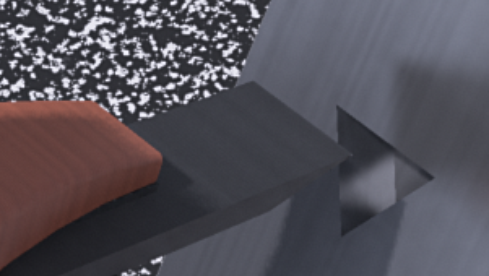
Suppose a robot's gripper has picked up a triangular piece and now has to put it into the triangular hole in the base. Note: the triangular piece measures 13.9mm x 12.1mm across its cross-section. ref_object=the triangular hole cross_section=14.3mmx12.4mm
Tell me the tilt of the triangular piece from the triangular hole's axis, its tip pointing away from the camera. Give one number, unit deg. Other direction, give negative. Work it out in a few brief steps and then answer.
Tip at [291, 149]
30 mm back along its center line: [81, 231]
If it were straight, that would be at [87, 190]
The difference has a component of 16.4 px away from the camera
At about 7.81 px/mm, that's 16.4 / 7.81 = 2.1 mm
Its back end leans asin(2.1 / 30) = 4° that way, so its tip points toward the camera
So: -4
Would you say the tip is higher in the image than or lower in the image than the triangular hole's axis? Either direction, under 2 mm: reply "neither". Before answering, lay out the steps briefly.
Tip at [291, 149], triangular hole at [370, 173]
Gap along the axis ≈ 12.1 mm
Pushed straight in, it lands at [361, 134]
Its miss has a component of 39.5 px up in the image
Scale that way ≈ 9.46 px/mm
Offset = 39.5 / 9.46 = 4.2 mm
So: higher
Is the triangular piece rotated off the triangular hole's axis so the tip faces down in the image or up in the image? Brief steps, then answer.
Tip at [291, 149]
30 mm back along its center line: [81, 231]
If it were straight, that would be at [87, 190]
The difference has a component of 39.3 px down in the image
At about 10.98 px/mm, that's 39.3 / 10.98 = 3.6 mm
Its back end leans asin(3.6 / 30) = 7° that way, so its tip points up in the image
So: up
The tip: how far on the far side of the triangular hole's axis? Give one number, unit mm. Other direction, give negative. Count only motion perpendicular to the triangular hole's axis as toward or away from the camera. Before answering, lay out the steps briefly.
Tip at [291, 149], triangular hole at [370, 173]
Gap along the axis ≈ 12.1 mm
Pushed straight in, it lands at [361, 134]
Its miss has a component of 0.2 px away from the camera
Scale that way ≈ 7.57 px/mm
Offset = 0.2 / 7.57 = 0.0 mm
So: 0.0
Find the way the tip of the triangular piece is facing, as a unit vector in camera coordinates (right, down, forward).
[0.66, -0.24, 0.71]
